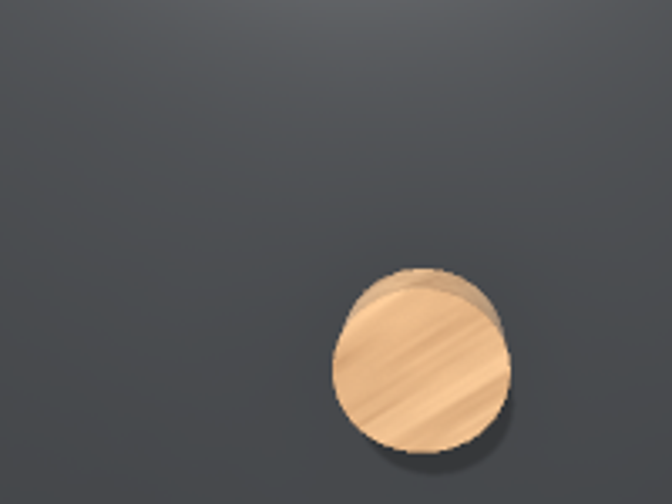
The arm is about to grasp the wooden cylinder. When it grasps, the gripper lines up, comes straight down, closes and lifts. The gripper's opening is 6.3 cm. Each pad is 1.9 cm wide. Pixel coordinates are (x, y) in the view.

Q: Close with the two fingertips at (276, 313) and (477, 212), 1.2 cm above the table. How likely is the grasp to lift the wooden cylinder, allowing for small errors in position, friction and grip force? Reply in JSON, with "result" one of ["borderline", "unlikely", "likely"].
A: {"result": "unlikely"}
